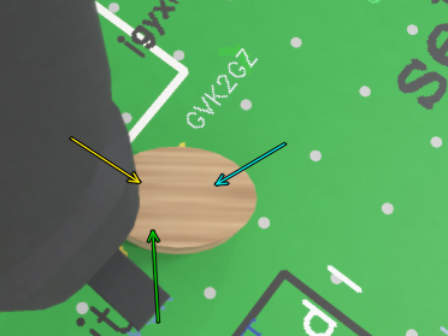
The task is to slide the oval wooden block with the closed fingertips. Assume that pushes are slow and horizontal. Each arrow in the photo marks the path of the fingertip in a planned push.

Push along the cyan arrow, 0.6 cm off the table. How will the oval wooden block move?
It slides along with almost no turn.
